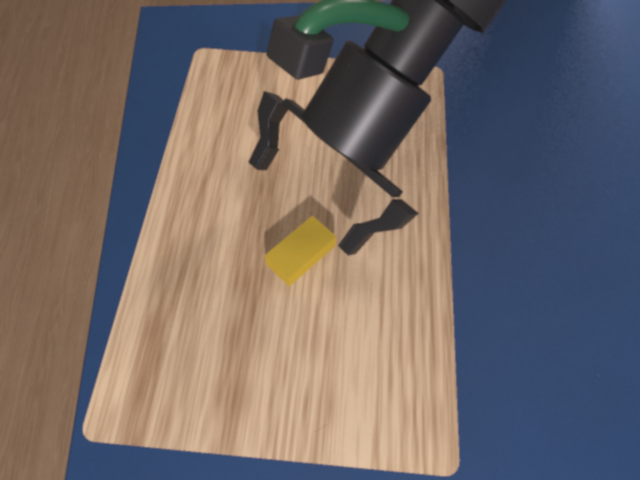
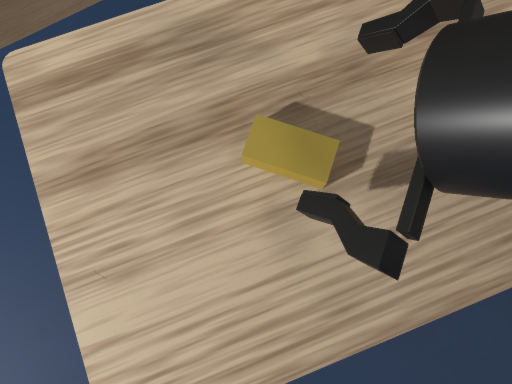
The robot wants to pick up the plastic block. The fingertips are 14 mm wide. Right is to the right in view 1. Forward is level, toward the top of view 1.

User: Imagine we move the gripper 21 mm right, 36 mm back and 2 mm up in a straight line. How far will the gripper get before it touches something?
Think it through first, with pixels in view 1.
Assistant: Path of the gripper's tip: (300, 206) to (326, 244)
Height above the table: 30 mm to 32 mm
Nothing is in the way.
Answer: All the way
